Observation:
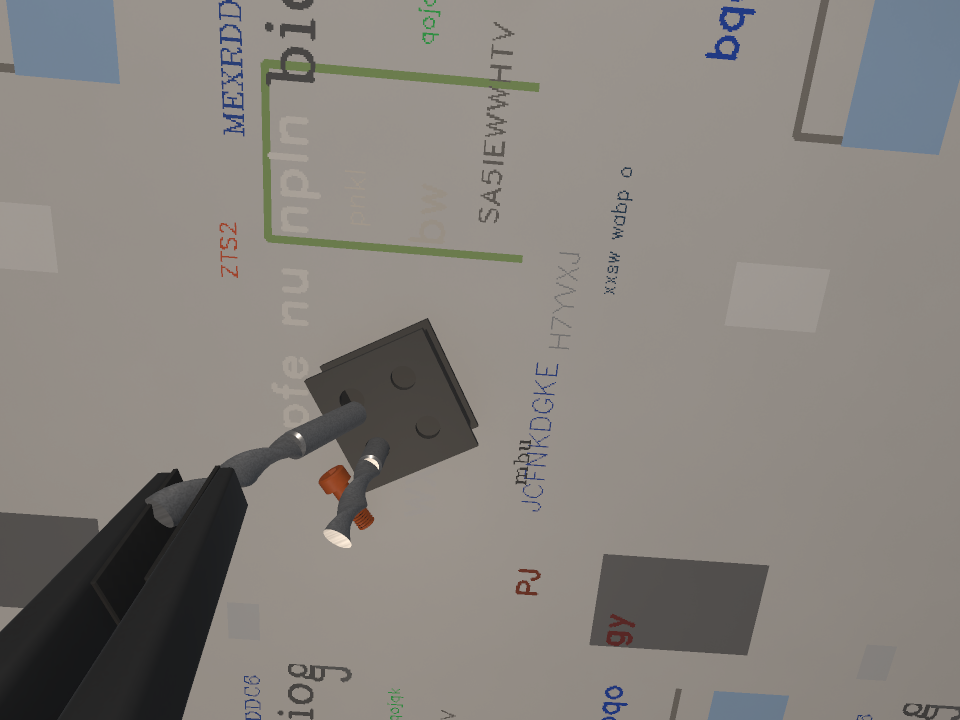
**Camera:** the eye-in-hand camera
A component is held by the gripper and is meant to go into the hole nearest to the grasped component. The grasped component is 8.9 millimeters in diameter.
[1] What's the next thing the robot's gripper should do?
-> Tilt the component's rear end 18° right and 4° toward the bottom of the picture, pivoting on its leading end. Shift the component 4 mm left and 1 mm toward the top of the picture. Then guide it straight in.

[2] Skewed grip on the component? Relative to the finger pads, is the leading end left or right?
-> right

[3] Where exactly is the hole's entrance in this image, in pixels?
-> (351, 400)

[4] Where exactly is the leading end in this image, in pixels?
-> (356, 413)

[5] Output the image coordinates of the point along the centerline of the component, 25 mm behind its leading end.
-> (315, 434)

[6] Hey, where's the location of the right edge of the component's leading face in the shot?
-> (365, 413)

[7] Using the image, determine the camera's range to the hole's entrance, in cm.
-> 21.1 cm

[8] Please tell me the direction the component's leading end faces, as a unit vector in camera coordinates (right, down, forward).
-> [0.31, -0.17, 0.94]

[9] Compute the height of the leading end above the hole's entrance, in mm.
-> 12

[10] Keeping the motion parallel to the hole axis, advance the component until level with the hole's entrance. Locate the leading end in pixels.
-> (363, 401)
